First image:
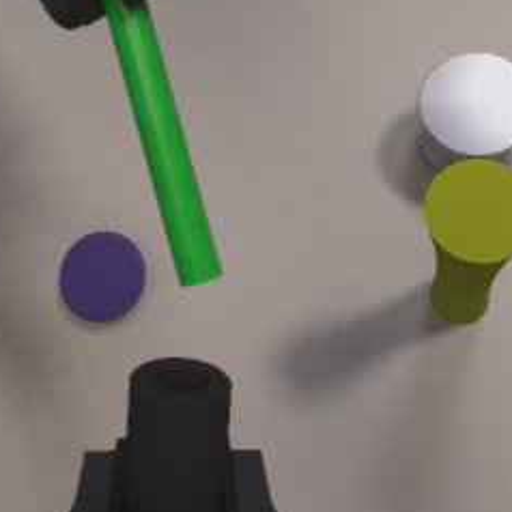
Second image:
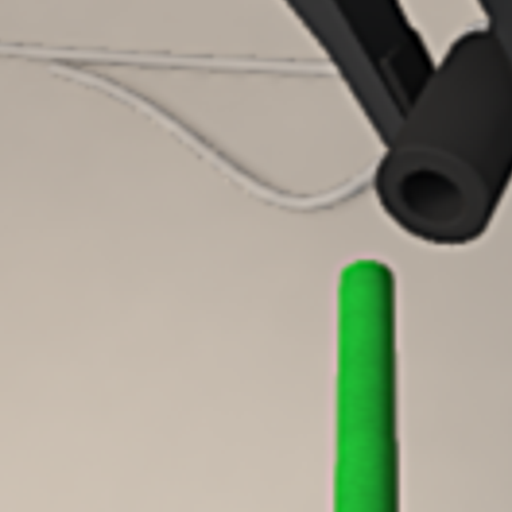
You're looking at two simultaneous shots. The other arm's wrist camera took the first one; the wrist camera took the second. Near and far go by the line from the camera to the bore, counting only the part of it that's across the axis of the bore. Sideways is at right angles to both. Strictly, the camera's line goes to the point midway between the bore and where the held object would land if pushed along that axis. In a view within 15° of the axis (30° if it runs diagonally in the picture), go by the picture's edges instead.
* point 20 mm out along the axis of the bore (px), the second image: (359, 329)

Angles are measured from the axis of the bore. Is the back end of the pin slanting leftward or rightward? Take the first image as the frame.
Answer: It slants leftward.
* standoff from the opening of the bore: 13.3 mm
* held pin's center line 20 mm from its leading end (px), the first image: (159, 127)

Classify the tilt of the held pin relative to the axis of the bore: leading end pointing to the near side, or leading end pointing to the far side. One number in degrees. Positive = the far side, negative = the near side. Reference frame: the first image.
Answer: -11

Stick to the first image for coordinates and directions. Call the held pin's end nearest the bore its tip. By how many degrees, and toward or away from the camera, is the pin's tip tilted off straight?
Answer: 11 degrees, toward the camera.
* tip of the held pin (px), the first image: (201, 280)
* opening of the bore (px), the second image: (431, 198)

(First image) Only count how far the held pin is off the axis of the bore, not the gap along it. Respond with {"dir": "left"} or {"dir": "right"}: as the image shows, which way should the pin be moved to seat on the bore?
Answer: {"dir": "left"}

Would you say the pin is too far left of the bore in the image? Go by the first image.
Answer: No
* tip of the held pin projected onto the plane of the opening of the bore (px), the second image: (413, 197)
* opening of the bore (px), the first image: (180, 377)
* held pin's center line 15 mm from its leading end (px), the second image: (366, 397)
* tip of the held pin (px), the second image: (366, 280)
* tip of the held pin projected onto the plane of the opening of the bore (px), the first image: (195, 380)
